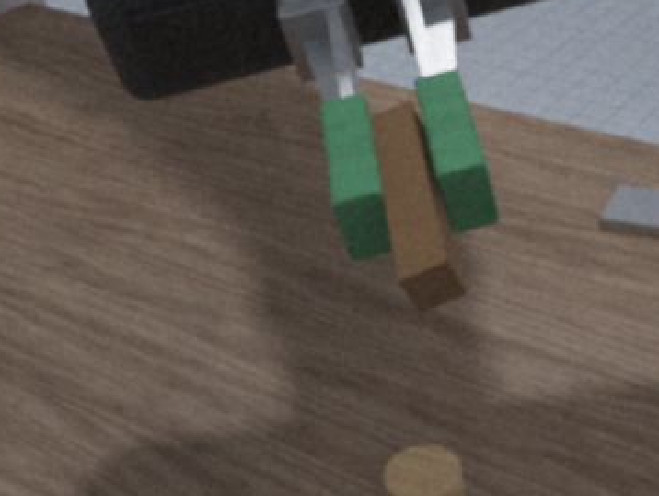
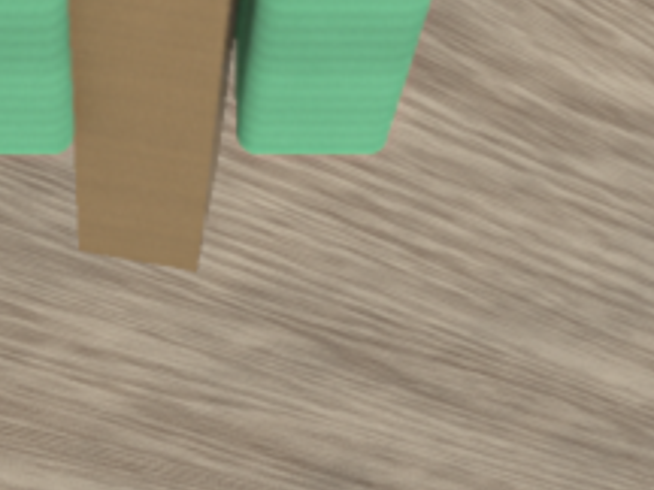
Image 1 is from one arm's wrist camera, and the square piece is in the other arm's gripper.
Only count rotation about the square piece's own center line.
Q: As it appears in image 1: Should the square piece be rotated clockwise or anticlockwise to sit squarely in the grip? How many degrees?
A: clockwise, 10.9 degrees
